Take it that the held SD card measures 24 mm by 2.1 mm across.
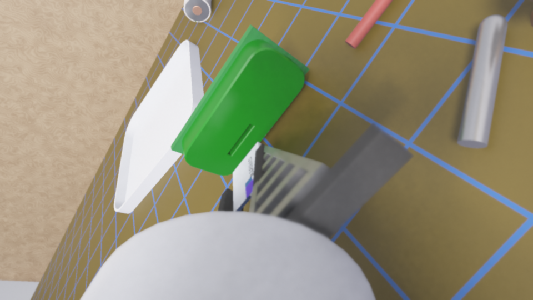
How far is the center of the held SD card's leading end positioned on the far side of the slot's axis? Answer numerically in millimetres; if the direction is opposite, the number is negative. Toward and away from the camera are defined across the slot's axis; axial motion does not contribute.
-5.7

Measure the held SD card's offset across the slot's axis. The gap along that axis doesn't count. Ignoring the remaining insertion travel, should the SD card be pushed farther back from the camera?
Yes.
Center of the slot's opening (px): (240, 140)
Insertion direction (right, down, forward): [-0.33, -0.59, 0.74]

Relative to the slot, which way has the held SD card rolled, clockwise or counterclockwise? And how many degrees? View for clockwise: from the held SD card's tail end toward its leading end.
Counterclockwise, 1 degree
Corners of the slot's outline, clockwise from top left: (250, 124), (253, 126), (231, 155), (227, 154)
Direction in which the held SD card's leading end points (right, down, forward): [-0.11, -0.51, 0.86]

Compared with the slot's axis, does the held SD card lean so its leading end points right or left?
Right

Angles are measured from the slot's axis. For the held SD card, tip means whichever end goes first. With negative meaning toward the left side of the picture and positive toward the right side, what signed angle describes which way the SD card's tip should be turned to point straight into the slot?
-10°
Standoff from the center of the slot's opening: 22.9 mm
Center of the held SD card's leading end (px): (246, 158)
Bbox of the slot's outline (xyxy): [227, 124, 253, 155]
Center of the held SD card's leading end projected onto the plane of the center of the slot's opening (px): (235, 134)

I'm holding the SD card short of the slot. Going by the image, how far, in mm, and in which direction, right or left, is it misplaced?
1.2 mm, left

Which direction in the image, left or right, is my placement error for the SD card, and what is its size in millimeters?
Left, 1.2 mm

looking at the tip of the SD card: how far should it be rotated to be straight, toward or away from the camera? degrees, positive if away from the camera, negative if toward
-11°
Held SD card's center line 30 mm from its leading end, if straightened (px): (264, 197)
